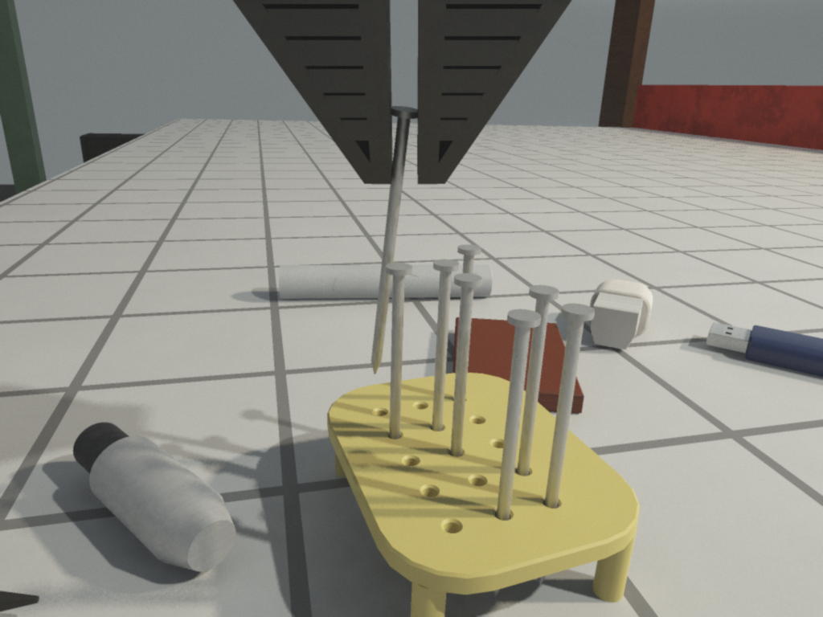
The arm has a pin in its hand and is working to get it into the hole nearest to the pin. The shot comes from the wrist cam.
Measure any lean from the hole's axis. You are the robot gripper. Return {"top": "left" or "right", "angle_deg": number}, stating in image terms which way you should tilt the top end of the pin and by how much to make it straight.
{"top": "left", "angle_deg": 5}
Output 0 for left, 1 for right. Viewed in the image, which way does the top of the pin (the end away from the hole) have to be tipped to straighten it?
0
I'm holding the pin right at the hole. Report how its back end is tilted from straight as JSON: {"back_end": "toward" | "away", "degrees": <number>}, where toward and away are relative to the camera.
{"back_end": "toward", "degrees": 8}
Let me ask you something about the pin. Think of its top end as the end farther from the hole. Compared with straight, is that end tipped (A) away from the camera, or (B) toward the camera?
B
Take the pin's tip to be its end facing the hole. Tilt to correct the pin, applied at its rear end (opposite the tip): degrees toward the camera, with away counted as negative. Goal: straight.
-8°
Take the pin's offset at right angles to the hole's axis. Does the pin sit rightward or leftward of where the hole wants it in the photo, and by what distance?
Leftward, 1.2 mm
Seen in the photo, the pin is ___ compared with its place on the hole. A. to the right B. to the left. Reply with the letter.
B
